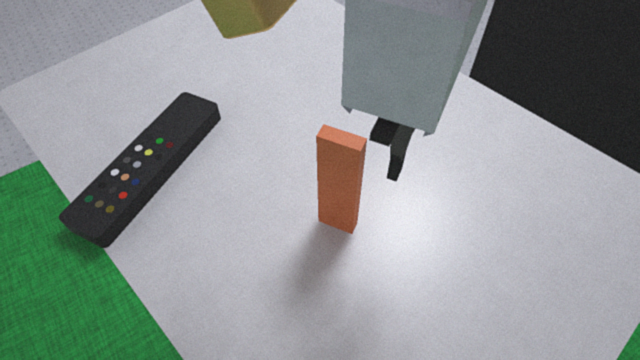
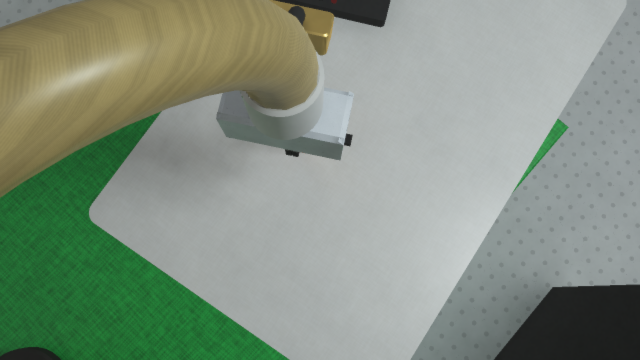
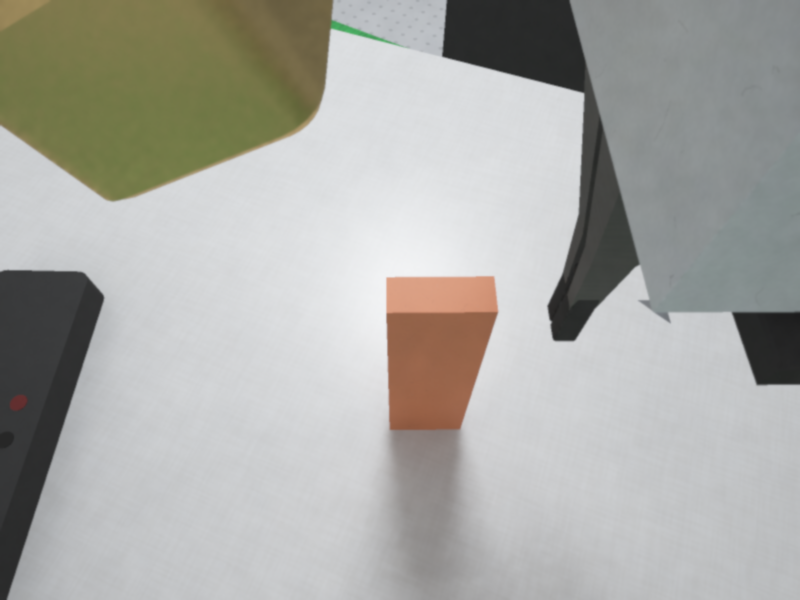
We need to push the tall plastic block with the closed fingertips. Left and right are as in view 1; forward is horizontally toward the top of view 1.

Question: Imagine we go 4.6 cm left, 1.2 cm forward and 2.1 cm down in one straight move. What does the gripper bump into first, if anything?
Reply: The tall plastic block
